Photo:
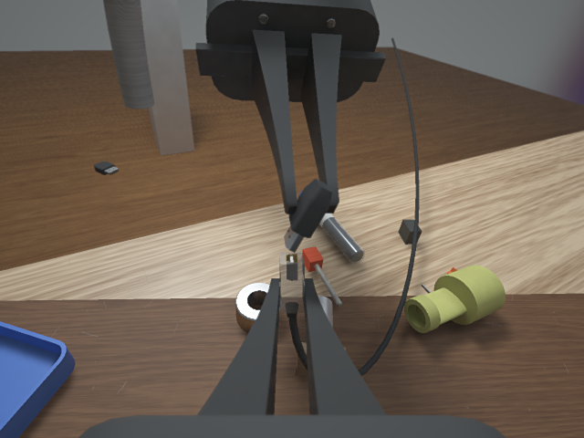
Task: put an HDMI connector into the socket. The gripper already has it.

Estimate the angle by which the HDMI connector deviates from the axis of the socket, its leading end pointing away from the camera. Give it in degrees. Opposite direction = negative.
11

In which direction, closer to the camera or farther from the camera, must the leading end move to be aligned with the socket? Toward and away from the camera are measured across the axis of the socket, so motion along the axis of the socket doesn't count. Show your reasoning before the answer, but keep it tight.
Leading end at [288, 243], socket at [291, 258]
Gap along the axis ≈ 10.2 mm
Pushed straight in, it lands at [288, 266]
Its miss has a component of 8.1 px closer to the camera
Scale that way ≈ 0.6 px/mm
Offset = 8.1 / 0.6 = 13.5 mm
=> Farther

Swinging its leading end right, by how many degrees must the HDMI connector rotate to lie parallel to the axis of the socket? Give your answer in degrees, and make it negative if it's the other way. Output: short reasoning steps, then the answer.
Leading end at [288, 243]
30 mm back along its center line: [323, 185]
If it were straight, that would be at [288, 175]
The difference has a component of 34.4 px right
At about 2.37 px/mm, that's 34.4 / 2.37 = 14.5 mm
Its tail end leans asin(14.5 / 30) = 29° that way, so its leading end points left
=> 29

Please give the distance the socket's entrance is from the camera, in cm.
15.6 cm

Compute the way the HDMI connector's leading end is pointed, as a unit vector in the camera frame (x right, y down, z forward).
[-0.48, 0.83, 0.28]
